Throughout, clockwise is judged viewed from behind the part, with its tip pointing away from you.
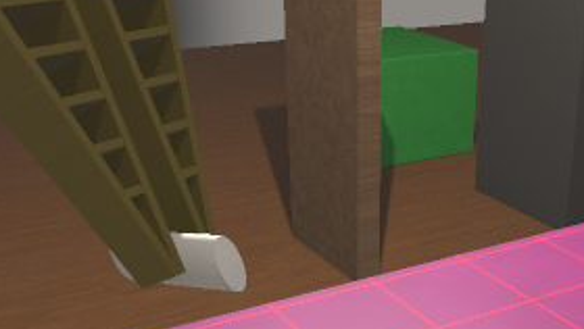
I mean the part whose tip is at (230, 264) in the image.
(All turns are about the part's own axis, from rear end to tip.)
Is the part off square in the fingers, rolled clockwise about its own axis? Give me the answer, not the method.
yes

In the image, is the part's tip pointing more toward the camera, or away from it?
toward
